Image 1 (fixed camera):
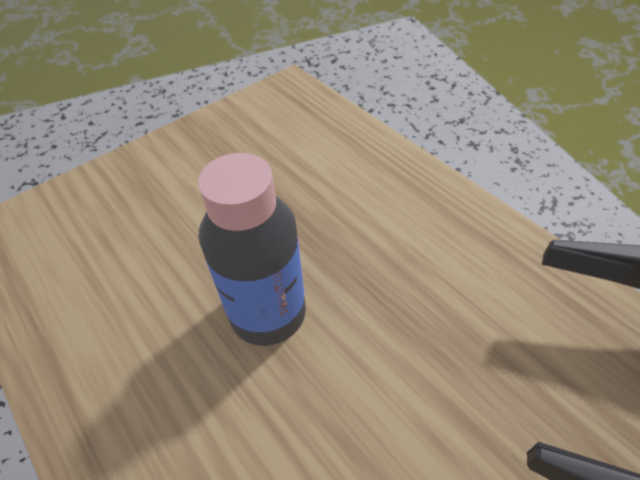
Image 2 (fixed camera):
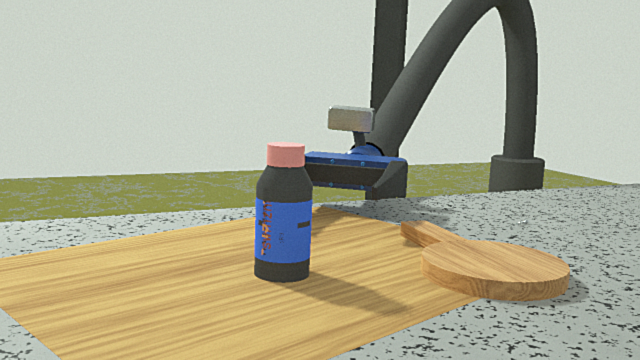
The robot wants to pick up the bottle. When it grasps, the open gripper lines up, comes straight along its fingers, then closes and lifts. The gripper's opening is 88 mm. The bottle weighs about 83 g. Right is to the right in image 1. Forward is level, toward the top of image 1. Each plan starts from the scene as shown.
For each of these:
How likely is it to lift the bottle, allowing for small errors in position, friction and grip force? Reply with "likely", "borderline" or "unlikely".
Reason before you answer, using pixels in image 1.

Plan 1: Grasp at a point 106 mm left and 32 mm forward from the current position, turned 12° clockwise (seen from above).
Open fingertips: [225, 358] and [333, 216]
Their height above the table: 44 mm
Way in: clear.
The fingers overlap it by 4 mm from their tips.
They meet a corner or a slope.
That's too steep for friction to hold.
Answer: unlikely

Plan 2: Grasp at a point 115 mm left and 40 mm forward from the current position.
Open fingertips: [224, 346] and [299, 199]
Their height above the table: 44 mm
Way in: clear.
The fingers overlap it by 16 mm from their tips.
Width at the pads: 39 mm
Once gripped, the pads press on it about 15° from head-on.
Weight: about 83 g
Center of mass: [255, 262]
The pads can hold that.
Answer: likely

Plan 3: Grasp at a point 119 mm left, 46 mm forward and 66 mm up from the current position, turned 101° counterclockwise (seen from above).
Open fingertips: [123, 140] and [354, 156]
Their height above the table: 110 mm
Way in: clear.
Between the pads: nothing. They close 4 mm to the side of it.
Answer: unlikely

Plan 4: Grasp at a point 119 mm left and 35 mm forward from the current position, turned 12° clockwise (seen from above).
Open fingertips: [195, 350] and [307, 212]
Their height above the table: 44 mm
Way in: clear.
The fingers overlap it by 17 mm from their tips.
Width at the pads: 40 mm
Once gripped, the pads press on it about 15° from head-on.
Weight: about 83 g
Center of mass: [255, 262]
The pads can hold that.
Answer: likely

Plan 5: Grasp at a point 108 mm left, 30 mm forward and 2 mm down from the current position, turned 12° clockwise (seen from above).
Open fingertips: [220, 364] and [328, 222]
Their height above the table: 42 mm
Way in: clear.
The fingers overlap it by 4 mm from their tips.
They only catch its edge, so the first finger pushes it aside.
Answer: unlikely
